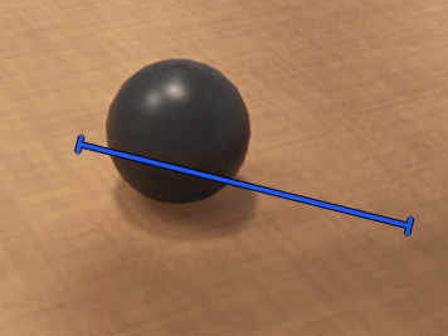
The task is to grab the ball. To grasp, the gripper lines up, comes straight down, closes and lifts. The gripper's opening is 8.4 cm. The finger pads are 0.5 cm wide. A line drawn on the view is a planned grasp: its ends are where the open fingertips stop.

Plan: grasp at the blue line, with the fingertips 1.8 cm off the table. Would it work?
No
